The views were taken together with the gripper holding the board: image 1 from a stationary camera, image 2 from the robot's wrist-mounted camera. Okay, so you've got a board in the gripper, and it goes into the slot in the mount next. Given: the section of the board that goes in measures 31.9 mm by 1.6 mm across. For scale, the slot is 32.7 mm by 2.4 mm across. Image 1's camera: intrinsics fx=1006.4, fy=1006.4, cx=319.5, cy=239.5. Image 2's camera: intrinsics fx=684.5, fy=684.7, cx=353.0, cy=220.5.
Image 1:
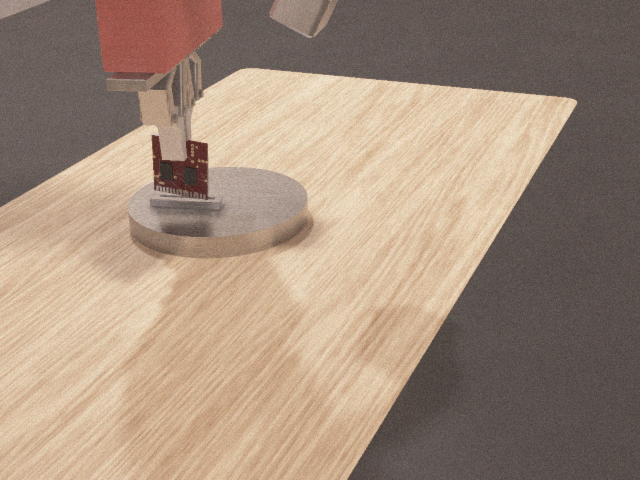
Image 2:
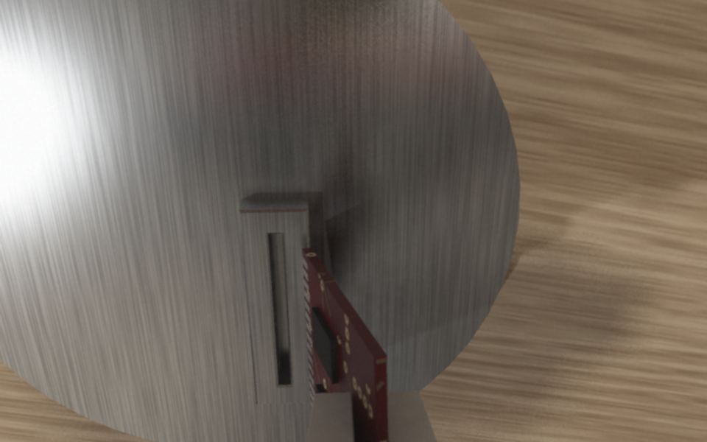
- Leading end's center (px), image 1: (181,194)
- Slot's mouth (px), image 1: (187,197)
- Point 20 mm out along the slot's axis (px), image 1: (184,164)
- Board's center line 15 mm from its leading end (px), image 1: (180,173)
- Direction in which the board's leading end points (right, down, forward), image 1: [-0.07, 0.75, 0.66]
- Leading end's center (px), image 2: (310,332)
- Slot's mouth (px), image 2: (280,314)
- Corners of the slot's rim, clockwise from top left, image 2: (267,234), (281,234), (290,385), (278,386)
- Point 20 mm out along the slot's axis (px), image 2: (272,388)
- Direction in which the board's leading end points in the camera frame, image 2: [-0.29, -0.29, 0.91]
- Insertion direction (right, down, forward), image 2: [-0.04, -0.45, 0.89]
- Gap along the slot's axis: 3.8 mm
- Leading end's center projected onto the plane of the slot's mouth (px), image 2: (311,319)
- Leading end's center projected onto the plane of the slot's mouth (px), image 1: (181,200)
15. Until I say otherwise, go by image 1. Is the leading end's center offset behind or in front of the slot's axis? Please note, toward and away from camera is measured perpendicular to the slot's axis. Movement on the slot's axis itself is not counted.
In front
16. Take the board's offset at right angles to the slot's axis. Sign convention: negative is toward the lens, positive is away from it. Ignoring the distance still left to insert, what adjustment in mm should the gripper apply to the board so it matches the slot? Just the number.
4.8
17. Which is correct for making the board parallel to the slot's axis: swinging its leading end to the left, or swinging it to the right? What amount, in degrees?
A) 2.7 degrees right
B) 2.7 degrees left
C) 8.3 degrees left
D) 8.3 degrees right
A
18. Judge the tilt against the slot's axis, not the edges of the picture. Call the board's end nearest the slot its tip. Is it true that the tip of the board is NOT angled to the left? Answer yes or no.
no
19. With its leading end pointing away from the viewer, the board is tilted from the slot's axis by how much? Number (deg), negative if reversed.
16.7
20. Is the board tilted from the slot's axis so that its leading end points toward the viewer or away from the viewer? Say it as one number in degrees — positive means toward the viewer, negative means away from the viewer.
-16.7
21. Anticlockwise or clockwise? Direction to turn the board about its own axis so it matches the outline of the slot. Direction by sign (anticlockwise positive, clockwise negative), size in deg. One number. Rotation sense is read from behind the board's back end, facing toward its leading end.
0.0
